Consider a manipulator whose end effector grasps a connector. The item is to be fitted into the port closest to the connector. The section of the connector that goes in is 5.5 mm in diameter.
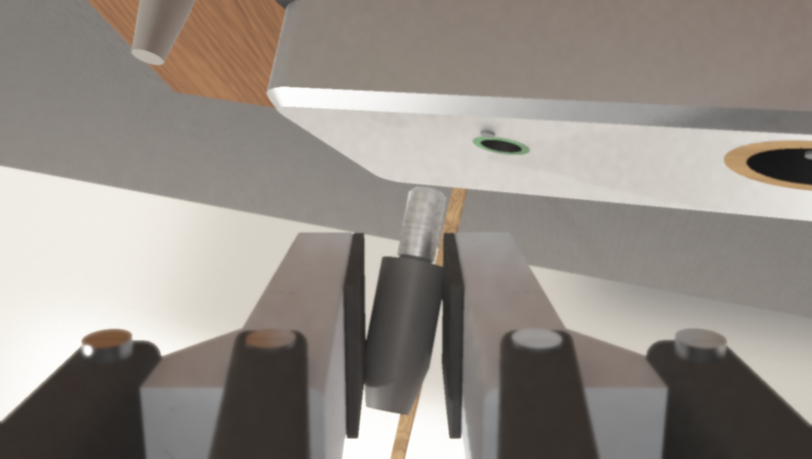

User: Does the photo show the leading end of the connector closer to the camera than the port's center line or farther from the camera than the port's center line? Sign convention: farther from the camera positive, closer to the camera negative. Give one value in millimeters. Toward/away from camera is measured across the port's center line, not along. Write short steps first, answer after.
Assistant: Leading end at [428, 189], port at [501, 145]
Gap along the axis ≈ 6.8 mm
Pushed straight in, it lands at [437, 145]
Its miss has a component of 11.5 px farther from the camera
Scale that way ≈ 1.83 px/mm
Offset = 11.5 / 1.83 = 6.3 mm
Answer: 6.3
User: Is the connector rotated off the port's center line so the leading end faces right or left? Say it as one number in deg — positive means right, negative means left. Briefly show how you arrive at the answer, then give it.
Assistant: Leading end at [428, 189]
30 mm back along its center line: [389, 395]
If it were straight, that would be at [388, 394]
The difference has a component of 1.8 px right
At about 7.11 px/mm, that's 1.8 / 7.11 = 0.3 mm
Its back end leans asin(0.3 / 30) = 1° that way, so its leading end points left
Answer: -1
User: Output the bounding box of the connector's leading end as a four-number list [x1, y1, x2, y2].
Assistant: [415, 186, 441, 193]
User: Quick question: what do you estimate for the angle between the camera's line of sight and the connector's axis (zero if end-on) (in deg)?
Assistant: 79
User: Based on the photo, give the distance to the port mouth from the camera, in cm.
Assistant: 12.7 cm
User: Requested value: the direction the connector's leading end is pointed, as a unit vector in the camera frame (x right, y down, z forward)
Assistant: [0.19, -0.97, 0.15]
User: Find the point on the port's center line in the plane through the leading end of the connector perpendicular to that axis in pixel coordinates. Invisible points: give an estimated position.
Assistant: [492, 192]
